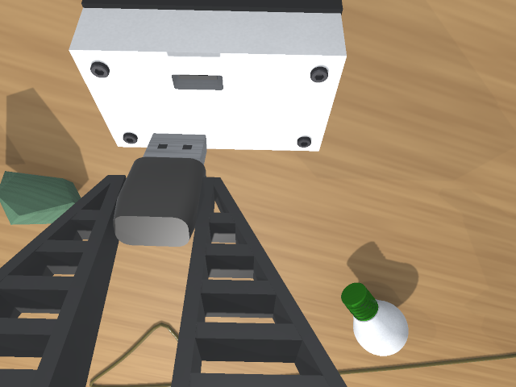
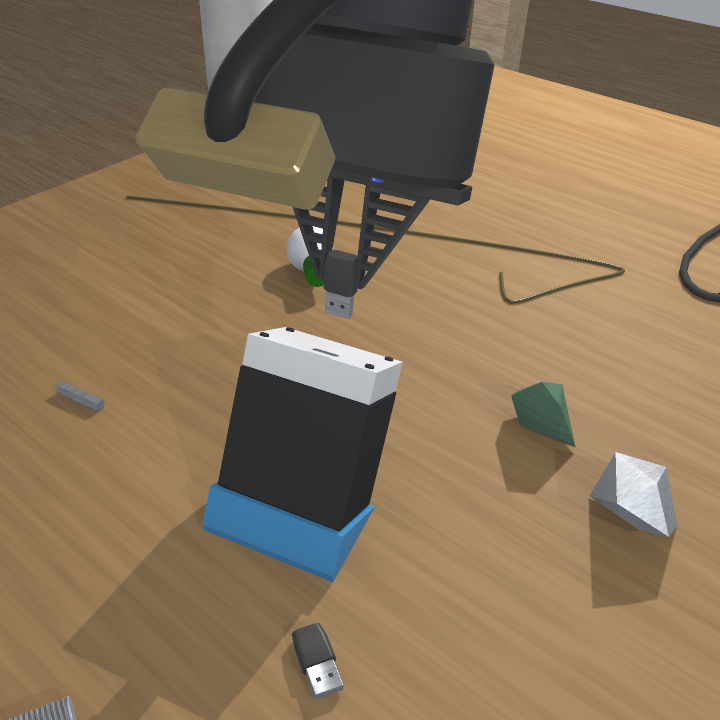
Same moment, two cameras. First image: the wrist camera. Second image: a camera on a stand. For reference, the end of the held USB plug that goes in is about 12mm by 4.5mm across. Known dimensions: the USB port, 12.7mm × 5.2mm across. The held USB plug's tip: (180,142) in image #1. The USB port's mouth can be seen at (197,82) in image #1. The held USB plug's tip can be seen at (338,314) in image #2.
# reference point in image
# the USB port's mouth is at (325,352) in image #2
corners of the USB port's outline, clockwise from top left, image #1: (171,74), (222,75), (223,90), (174,89)
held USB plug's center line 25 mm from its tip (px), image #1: (156,215)
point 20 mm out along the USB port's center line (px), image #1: (190,147)
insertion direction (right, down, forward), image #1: [0.02, -0.88, 0.47]
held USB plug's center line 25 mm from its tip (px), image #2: (342,264)
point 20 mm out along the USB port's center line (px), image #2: (334,310)
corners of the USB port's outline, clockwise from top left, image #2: (310,349), (315,348), (340,355), (335,356)
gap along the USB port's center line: 18.8 mm
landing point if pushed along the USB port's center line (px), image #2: (329,353)
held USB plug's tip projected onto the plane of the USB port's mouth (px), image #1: (188,80)
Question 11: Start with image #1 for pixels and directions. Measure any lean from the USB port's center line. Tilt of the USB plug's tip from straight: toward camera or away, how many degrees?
Away, 22.5°
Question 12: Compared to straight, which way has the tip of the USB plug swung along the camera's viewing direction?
Away from the camera
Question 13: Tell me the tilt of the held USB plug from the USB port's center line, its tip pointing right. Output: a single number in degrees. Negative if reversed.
5.3
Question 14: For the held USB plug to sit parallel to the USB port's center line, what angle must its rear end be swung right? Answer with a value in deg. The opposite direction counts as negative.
5.3
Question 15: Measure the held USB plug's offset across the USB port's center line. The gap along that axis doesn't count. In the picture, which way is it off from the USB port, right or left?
left
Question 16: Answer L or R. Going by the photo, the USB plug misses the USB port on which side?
L
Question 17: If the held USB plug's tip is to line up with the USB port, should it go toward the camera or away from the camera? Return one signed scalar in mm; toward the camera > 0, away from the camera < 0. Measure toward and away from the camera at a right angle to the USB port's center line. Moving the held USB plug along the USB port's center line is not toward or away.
0.0
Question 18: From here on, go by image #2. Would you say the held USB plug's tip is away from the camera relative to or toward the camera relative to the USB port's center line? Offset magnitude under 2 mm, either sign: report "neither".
neither
